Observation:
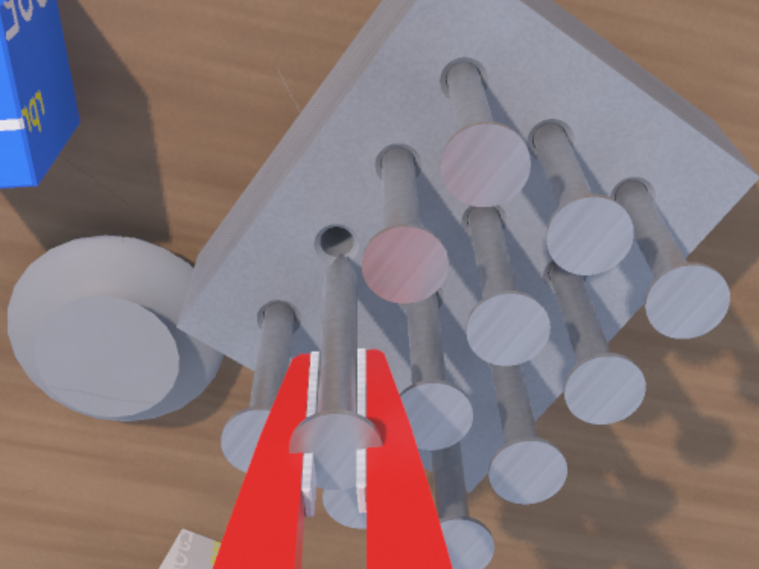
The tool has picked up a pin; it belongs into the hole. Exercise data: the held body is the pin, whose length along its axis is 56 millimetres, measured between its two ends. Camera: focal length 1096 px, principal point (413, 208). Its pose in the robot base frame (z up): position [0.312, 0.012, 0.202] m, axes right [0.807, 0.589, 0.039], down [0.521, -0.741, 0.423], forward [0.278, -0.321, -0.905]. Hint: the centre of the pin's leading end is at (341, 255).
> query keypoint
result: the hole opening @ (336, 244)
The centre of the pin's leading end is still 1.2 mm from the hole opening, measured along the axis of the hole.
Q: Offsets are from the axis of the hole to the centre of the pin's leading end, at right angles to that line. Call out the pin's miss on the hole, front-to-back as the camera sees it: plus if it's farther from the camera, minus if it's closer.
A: +1 mm
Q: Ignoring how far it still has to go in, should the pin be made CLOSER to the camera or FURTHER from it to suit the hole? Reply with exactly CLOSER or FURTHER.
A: CLOSER
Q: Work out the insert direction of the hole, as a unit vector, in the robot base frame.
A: [0.00, 0.00, -1.00]
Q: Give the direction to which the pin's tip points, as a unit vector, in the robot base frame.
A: [-0.01, -0.01, -1.00]
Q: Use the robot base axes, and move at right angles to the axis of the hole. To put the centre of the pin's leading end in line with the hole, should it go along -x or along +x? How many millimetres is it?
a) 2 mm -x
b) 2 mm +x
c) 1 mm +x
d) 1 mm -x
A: a
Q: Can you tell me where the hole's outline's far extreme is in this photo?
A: (336, 259)
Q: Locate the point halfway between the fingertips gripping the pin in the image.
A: (339, 361)
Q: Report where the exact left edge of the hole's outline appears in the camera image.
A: (319, 243)
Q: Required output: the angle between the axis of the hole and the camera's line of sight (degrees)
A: 27
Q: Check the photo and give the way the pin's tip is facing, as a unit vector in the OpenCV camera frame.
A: [-0.05, -0.42, 0.90]
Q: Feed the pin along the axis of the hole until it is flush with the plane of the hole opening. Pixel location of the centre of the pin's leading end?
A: (341, 252)
